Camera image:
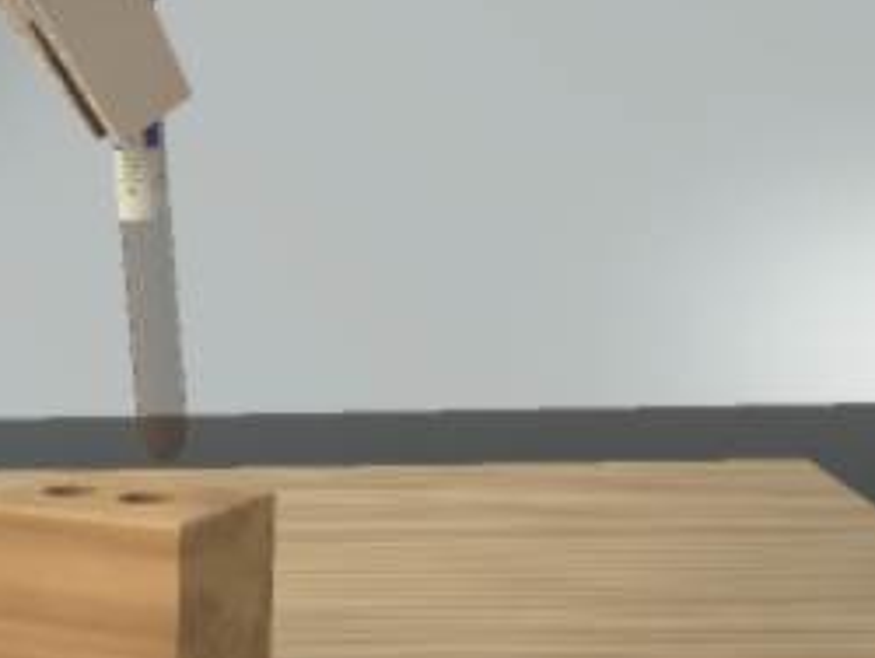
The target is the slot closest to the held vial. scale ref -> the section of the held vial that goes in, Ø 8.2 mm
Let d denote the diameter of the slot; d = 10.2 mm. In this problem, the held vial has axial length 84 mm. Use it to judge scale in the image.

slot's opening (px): [147, 498]
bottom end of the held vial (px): [165, 462]
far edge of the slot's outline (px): [147, 492]
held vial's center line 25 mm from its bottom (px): [153, 315]
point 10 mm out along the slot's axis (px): [148, 440]

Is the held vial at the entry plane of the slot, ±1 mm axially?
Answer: no
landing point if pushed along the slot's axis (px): [165, 497]
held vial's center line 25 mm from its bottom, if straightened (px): [168, 313]

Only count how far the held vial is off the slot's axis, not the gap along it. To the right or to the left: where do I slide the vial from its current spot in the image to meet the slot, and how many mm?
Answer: To the left, 2.9 mm

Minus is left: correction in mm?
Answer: -2.9 mm

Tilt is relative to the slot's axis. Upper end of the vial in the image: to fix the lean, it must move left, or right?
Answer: right

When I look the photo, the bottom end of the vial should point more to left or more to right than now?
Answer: left

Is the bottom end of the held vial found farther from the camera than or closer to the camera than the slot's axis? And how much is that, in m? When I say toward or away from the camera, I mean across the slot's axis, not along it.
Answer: Can't tell exactly from this view: somewhere between 0.0090 m closer and 0.0050 m farther. A closer look or another angle would help.

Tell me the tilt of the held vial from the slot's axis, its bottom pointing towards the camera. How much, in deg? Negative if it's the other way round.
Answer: -2
